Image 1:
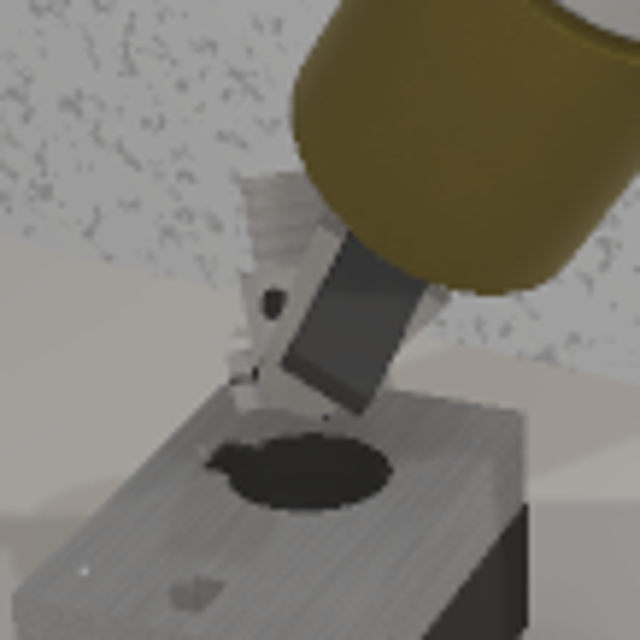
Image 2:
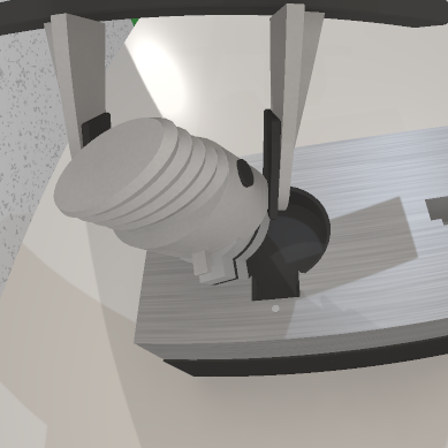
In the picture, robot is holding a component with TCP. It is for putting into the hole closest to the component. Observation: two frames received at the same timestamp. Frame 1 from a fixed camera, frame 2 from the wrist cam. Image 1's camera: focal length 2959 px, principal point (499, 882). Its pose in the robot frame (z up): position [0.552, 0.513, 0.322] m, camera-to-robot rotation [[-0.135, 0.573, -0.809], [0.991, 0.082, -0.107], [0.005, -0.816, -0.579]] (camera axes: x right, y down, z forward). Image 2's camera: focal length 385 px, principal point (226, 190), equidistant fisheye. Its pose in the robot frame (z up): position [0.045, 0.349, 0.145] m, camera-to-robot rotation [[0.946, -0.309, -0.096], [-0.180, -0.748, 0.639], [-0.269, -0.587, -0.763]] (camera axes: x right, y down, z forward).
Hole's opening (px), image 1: (308, 472)
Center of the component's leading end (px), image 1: (324, 399)
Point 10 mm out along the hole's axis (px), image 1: (307, 425)
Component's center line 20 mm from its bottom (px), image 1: (307, 295)
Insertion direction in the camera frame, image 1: [-0.01, 0.82, 0.58]
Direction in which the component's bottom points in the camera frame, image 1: [0.15, 0.96, 0.23]
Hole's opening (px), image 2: (273, 231)
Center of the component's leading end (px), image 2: (227, 218)
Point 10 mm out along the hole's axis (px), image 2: (266, 212)
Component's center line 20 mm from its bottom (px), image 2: (179, 199)
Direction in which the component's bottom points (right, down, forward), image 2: [0.54, 0.27, 0.80]
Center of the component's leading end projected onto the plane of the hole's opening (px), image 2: (237, 238)
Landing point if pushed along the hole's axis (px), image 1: (326, 447)
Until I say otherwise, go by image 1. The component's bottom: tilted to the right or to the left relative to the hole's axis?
Right
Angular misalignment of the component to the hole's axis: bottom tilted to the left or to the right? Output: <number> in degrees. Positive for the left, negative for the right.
-8
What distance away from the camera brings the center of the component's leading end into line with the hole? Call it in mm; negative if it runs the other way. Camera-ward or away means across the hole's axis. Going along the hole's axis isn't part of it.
-10.0
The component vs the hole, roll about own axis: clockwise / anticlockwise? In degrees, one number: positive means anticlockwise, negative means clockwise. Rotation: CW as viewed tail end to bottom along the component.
4
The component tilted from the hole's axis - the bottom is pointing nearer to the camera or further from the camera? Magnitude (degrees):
23° nearer
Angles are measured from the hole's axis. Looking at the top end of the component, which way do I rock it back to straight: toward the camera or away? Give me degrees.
Toward the camera, 23°
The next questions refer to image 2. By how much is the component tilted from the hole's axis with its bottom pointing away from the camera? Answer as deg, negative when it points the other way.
10
